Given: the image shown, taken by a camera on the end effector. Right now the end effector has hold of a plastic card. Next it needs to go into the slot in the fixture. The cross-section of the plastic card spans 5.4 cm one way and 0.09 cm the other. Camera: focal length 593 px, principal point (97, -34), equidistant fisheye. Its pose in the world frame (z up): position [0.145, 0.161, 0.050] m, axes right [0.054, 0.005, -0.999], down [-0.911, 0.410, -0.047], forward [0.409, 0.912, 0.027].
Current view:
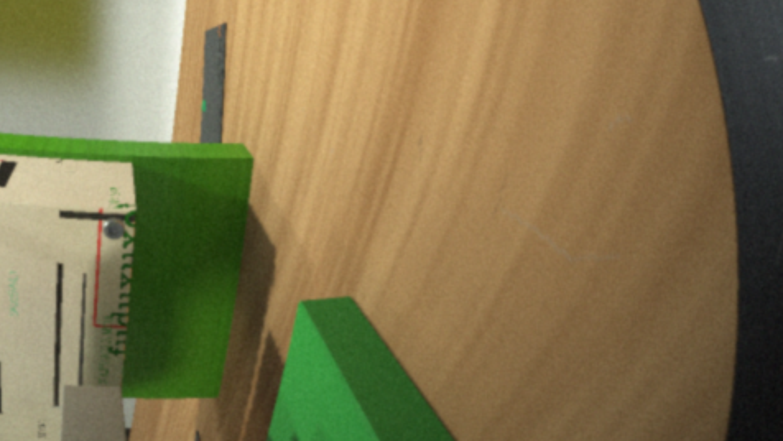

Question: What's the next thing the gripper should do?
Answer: Move the plastic card 6.9 mm left and 0.8 mm farther from the camera. Then guide it straight in.

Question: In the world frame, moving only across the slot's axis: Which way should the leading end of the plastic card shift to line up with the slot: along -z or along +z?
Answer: +z

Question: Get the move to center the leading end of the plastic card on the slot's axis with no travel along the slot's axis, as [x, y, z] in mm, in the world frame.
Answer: [-0.4, 0.2, 6.9]

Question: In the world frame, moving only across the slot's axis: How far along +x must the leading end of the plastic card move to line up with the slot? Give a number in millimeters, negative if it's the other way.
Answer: -0.4

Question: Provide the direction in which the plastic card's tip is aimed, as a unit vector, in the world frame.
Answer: [0.43, 0.90, 0.03]

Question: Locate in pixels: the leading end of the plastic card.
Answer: (81, 349)

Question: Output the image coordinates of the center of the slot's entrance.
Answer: (57, 340)

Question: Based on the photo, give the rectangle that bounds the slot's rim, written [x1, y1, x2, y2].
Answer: [53, 264, 63, 405]

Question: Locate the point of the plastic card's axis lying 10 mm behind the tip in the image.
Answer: (80, 370)

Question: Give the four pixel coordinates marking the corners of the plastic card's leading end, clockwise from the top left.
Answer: (82, 276), (86, 276), (79, 409), (76, 409)

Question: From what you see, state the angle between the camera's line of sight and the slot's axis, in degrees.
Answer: 36°

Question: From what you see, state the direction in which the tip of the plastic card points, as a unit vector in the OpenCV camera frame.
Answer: [0.00, -0.02, 1.00]

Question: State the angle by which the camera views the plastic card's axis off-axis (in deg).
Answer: 38°

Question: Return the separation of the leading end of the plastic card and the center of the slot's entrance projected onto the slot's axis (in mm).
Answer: 3.9 mm

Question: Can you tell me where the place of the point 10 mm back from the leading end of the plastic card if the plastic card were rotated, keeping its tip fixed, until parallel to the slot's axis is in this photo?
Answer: (79, 369)
